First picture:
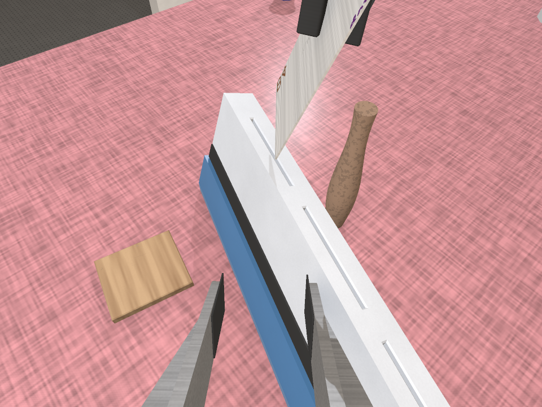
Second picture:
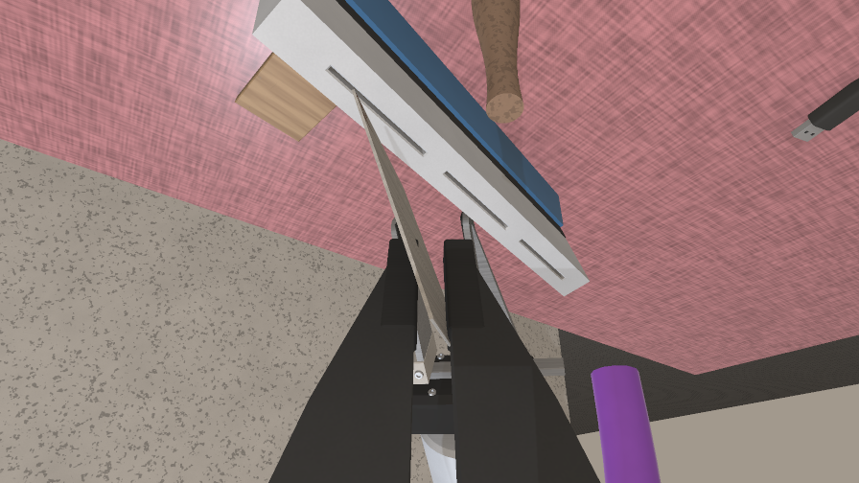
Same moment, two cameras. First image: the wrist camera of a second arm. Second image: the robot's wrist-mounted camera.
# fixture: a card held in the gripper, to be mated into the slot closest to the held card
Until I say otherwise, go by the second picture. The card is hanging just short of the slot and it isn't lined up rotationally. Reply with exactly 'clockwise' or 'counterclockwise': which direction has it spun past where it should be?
clockwise

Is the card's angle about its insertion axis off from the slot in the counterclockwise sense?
No.

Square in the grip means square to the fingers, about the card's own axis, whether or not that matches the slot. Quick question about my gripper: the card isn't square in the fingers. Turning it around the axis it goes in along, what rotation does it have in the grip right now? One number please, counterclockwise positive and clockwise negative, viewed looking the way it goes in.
16°

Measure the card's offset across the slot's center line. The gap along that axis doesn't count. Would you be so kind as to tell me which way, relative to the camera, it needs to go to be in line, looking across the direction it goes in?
Toward the camera

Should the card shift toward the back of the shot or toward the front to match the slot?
Toward the front

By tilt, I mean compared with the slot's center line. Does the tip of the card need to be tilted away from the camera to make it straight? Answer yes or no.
yes

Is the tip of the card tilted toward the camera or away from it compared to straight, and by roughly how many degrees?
Toward the camera, 8°

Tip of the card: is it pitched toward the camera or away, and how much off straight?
Toward, 8°

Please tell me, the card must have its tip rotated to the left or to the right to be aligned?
To the right.

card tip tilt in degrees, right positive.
-6

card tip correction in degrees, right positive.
6

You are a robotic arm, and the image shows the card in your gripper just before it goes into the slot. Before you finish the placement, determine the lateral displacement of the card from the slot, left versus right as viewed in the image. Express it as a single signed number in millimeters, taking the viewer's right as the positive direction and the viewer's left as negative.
-2.6 mm
